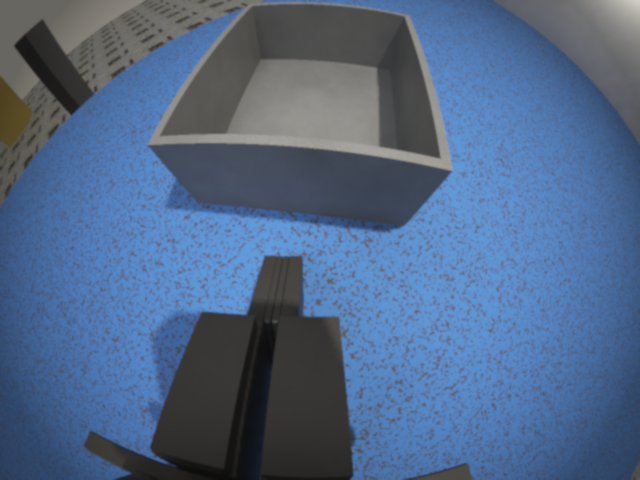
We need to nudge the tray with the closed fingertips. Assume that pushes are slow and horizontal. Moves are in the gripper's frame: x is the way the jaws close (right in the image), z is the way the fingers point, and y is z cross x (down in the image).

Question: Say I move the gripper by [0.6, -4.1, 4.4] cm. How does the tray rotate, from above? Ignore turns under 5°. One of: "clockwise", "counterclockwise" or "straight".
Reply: straight
